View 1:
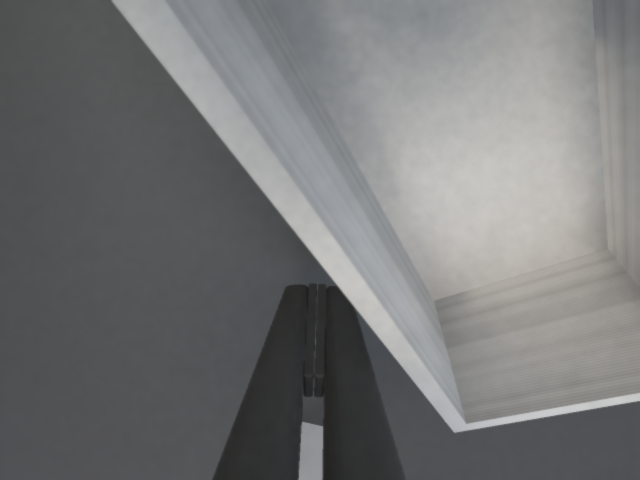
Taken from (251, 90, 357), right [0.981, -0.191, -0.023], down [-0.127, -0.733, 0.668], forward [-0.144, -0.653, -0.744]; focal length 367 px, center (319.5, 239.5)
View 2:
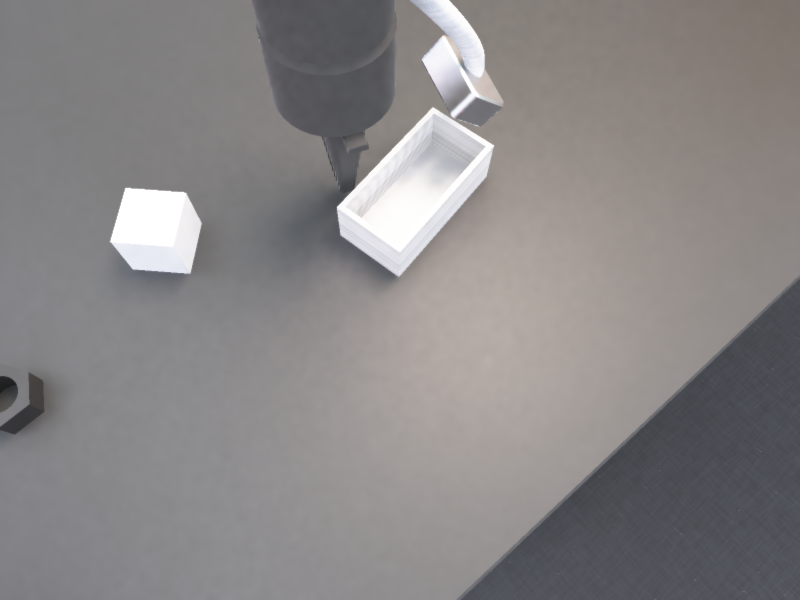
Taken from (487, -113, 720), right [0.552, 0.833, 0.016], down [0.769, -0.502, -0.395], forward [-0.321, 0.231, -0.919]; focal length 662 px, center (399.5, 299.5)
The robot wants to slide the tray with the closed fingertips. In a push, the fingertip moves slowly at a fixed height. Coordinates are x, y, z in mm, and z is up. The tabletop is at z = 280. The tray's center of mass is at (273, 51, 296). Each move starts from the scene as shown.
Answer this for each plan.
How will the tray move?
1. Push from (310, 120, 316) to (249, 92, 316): It slides, and turns counterclockwise by about 30° (seen from above).
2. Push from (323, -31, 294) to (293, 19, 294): It slides along with almost no turn.
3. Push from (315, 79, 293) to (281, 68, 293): It slides, and turns counterclockwise by about 20° (seen from above).
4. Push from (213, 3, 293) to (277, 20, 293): It slides, and turns counterclockwise by about 25° (seen from above).
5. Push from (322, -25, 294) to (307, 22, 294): It slides, and turns counterclockwise by about 10° (seen from above).
